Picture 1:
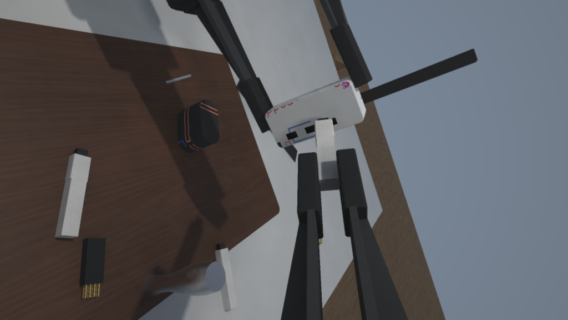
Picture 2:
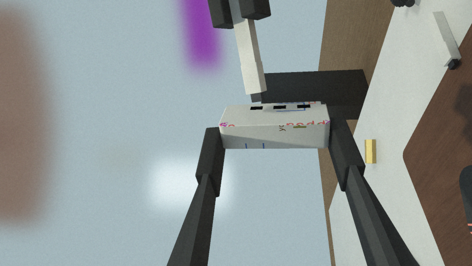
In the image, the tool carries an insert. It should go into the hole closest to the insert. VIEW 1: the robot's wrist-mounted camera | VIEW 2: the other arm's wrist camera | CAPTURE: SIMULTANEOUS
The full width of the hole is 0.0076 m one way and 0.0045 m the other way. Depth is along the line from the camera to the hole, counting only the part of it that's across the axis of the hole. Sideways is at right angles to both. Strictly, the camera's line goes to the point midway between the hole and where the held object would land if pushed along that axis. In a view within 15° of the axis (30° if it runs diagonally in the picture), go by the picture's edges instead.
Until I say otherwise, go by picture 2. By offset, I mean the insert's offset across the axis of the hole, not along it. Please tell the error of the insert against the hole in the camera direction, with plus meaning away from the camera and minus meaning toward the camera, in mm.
-4.6 mm

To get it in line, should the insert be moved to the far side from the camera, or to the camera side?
To the far side from the camera, 4.6 mm.

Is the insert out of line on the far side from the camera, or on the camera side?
On the camera side, 4.6 mm.

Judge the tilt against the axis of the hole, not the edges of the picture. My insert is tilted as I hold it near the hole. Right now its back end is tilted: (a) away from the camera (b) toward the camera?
a

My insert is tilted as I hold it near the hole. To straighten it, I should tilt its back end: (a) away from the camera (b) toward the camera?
b

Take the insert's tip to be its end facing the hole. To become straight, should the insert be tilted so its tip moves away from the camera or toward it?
It should be tilted so its tip moves away from the camera.

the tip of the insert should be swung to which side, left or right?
left

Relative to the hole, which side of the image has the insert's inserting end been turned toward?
Right

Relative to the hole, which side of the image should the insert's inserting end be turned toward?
Left

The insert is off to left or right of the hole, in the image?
Right
